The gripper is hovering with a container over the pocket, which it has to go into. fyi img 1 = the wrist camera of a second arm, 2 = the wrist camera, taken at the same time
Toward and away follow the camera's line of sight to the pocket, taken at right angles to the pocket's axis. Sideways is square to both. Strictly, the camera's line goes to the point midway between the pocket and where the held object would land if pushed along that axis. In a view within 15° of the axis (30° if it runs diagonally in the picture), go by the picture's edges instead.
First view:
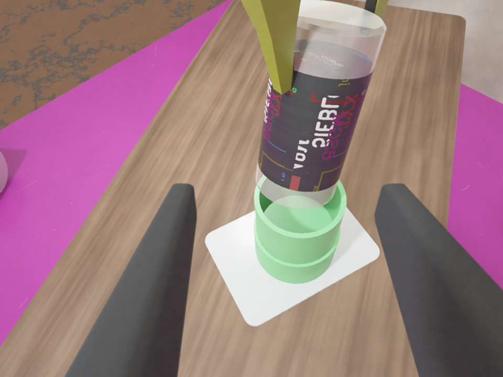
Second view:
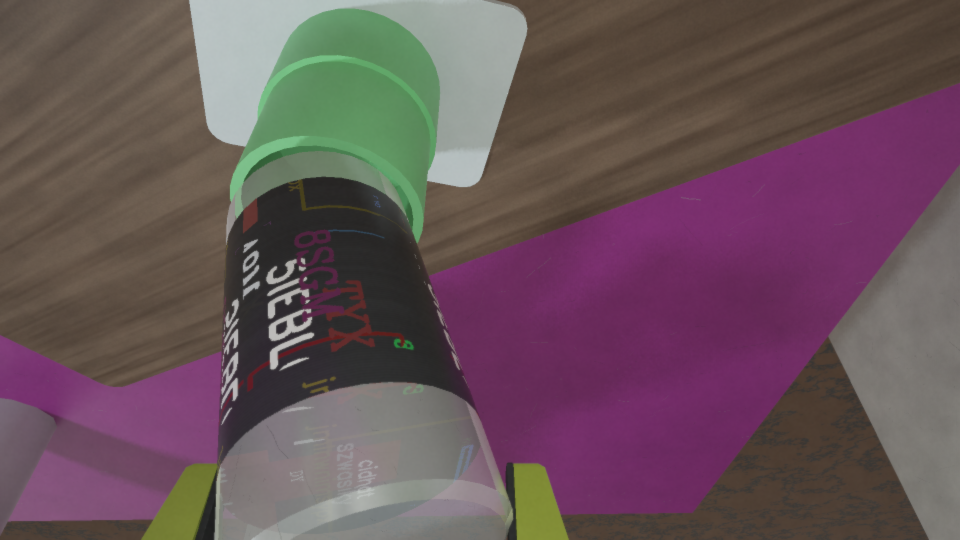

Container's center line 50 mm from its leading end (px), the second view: [340, 350]
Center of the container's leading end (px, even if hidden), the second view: [319, 223]

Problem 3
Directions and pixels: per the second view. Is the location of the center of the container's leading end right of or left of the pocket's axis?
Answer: Left

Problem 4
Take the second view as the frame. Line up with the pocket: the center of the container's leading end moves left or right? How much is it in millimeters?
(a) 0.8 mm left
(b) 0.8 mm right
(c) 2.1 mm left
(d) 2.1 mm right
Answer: d
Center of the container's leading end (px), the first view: [294, 184]
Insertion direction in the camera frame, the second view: [0.00, -0.76, 0.65]

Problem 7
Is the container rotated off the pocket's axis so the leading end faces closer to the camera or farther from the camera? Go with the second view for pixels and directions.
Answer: Farther
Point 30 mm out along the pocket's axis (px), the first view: [303, 168]
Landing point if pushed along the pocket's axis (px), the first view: [294, 192]
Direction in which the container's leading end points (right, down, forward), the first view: [-0.10, 0.76, 0.64]
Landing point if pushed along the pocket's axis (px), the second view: [324, 203]
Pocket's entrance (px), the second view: [329, 215]
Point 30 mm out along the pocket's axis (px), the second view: [309, 290]

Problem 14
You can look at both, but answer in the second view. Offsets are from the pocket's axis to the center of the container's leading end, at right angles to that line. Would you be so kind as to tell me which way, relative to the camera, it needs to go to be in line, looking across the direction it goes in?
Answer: Away from the camera

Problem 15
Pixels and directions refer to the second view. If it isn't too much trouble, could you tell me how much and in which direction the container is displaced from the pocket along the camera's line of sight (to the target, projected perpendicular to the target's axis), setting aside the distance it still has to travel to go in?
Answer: 4.5 mm toward the camera
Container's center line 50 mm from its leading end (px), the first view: [310, 112]

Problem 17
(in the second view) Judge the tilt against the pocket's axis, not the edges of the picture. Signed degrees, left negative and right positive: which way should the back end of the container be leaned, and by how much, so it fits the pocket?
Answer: -13°

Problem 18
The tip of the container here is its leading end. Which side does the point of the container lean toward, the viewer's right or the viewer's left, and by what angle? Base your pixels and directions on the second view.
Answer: The viewer's left, 13°
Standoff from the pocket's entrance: 8.9 mm
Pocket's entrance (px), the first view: [299, 196]

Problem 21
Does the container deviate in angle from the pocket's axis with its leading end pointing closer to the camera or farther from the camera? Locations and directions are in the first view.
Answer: Closer

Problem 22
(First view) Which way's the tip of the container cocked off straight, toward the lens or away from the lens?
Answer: Toward
